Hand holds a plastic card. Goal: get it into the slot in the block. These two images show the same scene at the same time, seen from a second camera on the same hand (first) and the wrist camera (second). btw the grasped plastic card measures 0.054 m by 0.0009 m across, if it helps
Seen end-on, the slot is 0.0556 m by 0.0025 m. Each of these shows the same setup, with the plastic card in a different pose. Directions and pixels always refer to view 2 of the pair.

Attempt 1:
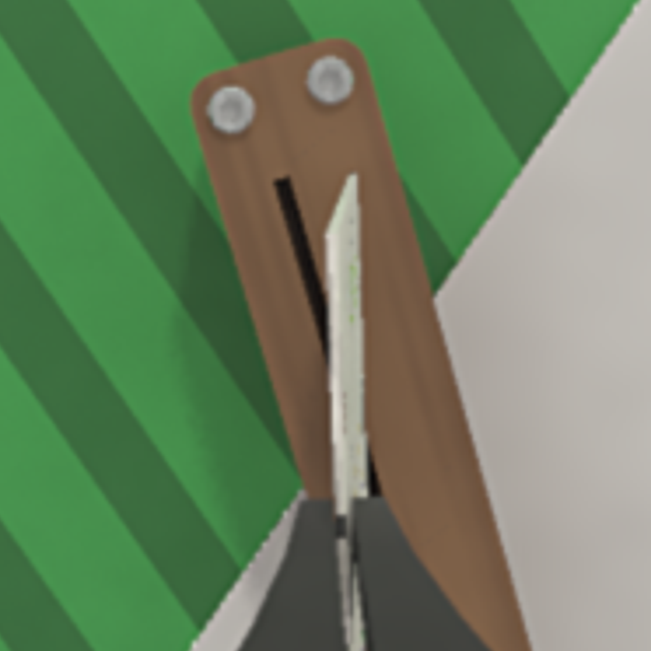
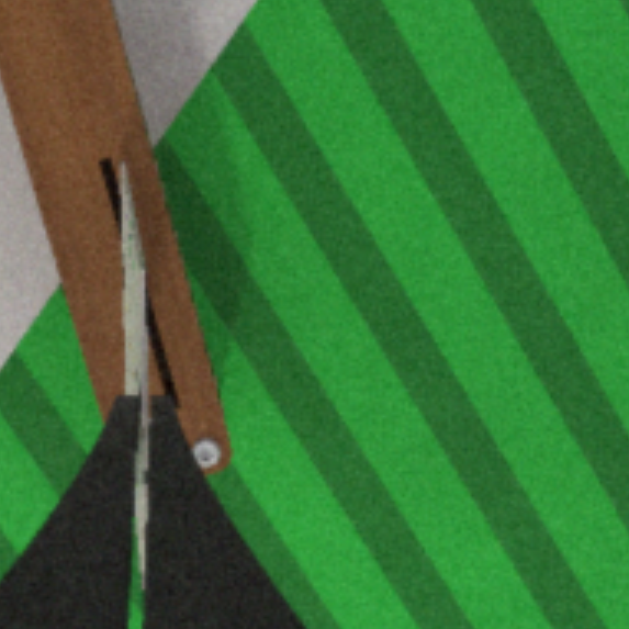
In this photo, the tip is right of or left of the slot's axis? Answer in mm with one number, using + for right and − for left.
-3

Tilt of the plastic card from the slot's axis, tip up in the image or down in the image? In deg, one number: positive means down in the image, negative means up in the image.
-1

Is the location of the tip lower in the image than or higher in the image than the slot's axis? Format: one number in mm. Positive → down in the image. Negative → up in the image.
0

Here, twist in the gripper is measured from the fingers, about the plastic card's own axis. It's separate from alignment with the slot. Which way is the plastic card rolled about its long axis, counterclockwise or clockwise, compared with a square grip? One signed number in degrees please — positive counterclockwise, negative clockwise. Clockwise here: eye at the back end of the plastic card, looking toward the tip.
0

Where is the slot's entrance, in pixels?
[140, 287]

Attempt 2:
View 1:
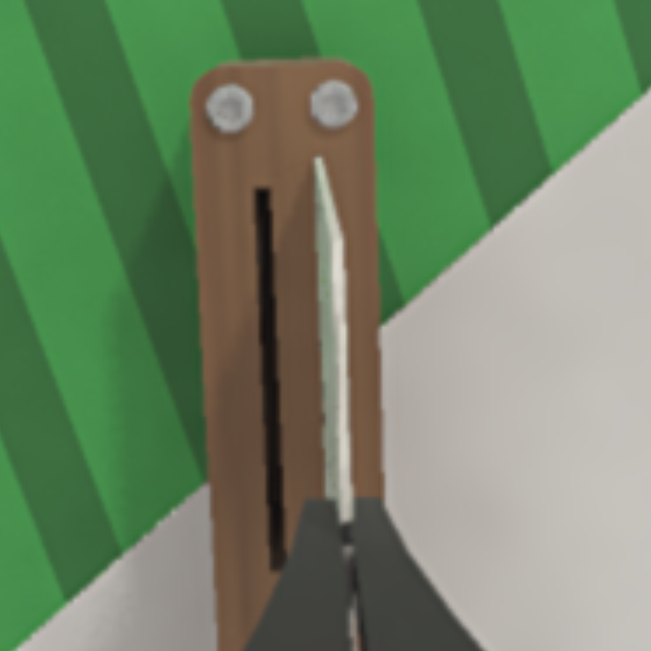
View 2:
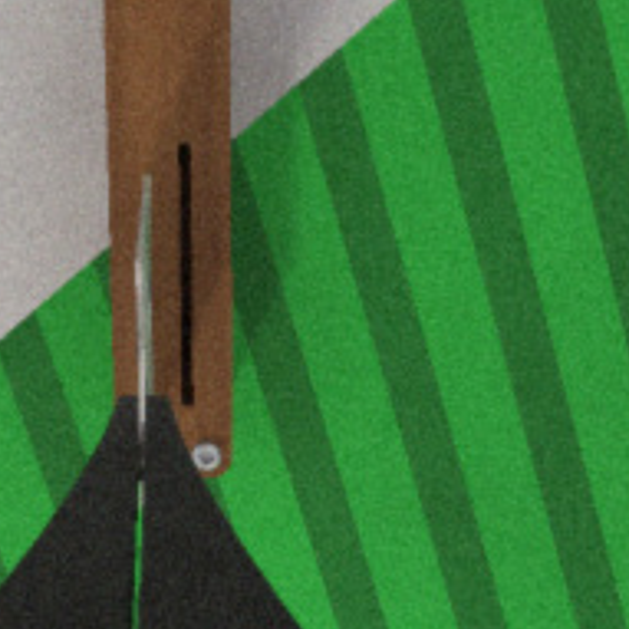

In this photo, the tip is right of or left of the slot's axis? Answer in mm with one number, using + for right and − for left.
-8

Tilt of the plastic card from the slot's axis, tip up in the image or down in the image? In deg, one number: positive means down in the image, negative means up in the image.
0

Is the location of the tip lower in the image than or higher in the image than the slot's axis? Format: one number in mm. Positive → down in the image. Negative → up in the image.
5

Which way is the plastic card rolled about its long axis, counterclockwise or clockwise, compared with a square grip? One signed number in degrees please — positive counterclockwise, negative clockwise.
0

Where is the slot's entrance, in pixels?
[186, 278]

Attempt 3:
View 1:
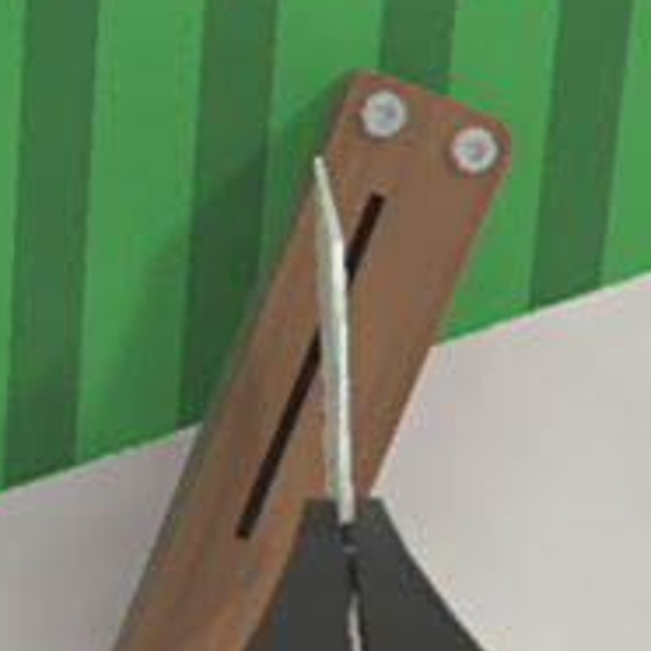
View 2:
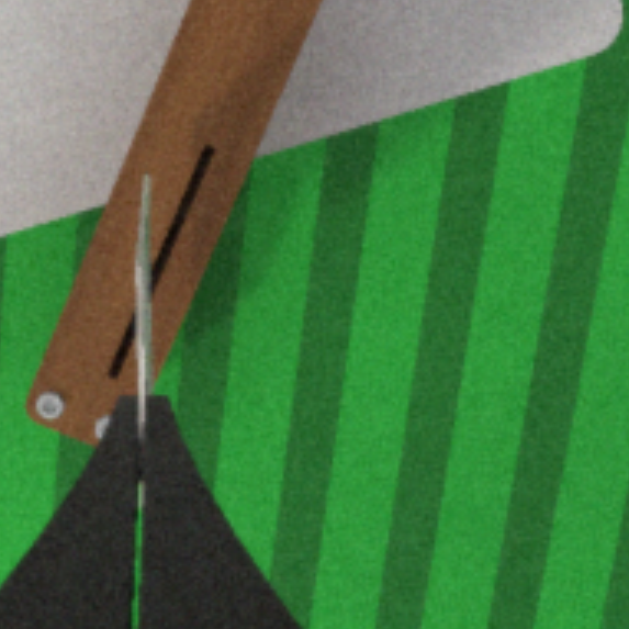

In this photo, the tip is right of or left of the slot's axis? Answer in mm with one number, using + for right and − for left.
-2

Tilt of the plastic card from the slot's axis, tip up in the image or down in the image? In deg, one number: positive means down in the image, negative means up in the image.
0

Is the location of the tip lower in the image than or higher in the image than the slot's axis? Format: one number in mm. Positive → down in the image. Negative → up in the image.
5

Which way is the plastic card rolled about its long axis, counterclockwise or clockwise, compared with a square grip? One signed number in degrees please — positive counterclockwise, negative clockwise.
0

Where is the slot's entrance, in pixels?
[159, 265]

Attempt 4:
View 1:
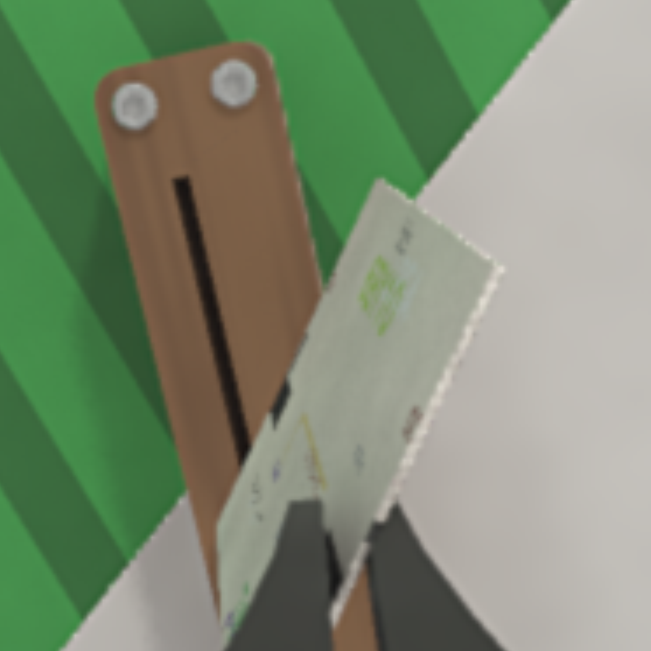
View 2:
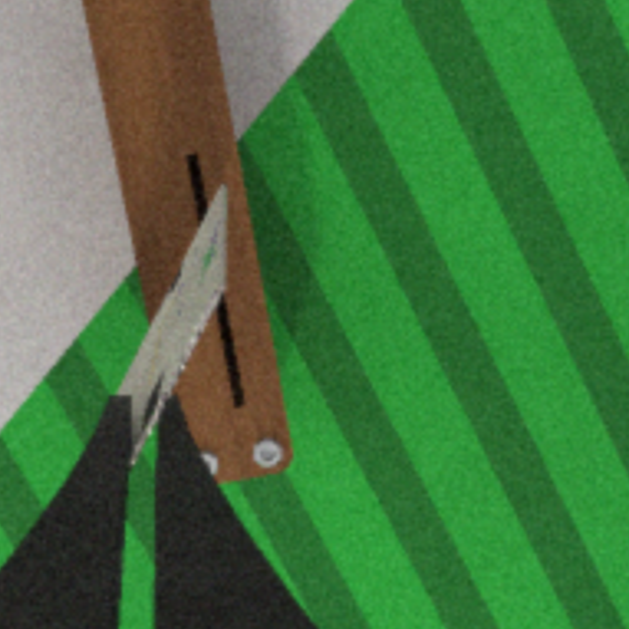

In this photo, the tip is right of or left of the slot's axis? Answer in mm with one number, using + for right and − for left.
-10

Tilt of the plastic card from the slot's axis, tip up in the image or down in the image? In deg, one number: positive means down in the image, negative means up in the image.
0

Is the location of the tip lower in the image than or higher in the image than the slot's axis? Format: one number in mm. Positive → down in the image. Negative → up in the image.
2

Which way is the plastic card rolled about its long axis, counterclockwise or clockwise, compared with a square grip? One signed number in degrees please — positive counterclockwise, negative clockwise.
-27

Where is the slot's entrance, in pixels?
[216, 284]

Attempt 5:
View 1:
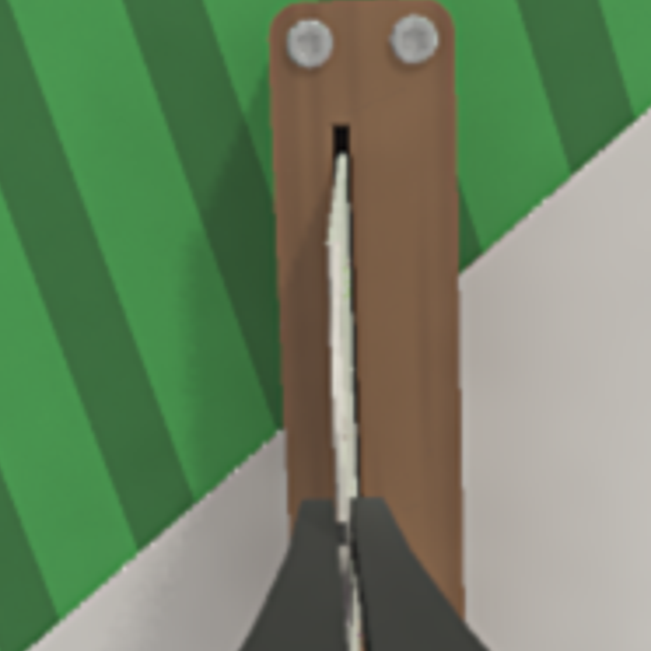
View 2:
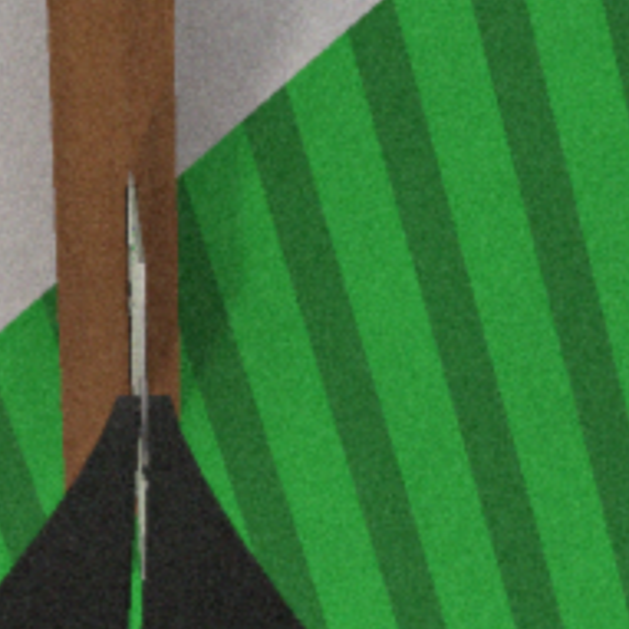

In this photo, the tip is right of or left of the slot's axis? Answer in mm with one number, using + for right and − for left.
0

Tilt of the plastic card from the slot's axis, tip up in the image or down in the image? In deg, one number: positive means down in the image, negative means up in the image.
0

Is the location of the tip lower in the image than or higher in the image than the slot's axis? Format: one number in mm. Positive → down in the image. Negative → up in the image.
-3

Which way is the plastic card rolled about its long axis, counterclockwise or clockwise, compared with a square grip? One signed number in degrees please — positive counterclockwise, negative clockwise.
0

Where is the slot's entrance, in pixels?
[133, 318]
